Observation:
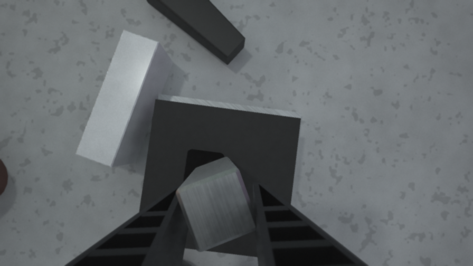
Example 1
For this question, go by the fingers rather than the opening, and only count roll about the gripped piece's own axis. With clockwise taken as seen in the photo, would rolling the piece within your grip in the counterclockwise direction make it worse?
Yes
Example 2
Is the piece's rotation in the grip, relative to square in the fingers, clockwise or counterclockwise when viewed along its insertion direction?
Counterclockwise
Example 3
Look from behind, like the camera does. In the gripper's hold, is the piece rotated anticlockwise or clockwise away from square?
It's rotated anticlockwise by 17.5 degrees.
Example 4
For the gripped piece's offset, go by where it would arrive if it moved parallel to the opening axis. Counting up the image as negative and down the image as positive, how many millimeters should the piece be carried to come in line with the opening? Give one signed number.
-3.8 mm
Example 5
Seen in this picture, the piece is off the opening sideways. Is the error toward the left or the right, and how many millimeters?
Toward the right, 8.0 mm
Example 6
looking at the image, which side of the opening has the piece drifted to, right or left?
right
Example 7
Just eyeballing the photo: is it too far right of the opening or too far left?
It's too far right.
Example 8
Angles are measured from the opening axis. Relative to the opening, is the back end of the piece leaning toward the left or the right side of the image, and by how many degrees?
Toward the right side, 3.1 degrees
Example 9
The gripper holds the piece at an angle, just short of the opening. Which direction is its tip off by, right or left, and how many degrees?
Left, 3.1 degrees
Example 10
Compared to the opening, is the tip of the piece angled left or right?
Left.
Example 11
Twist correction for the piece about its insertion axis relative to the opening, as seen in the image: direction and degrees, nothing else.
clockwise 27.5°
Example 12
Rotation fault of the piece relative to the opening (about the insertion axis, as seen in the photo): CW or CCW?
CCW
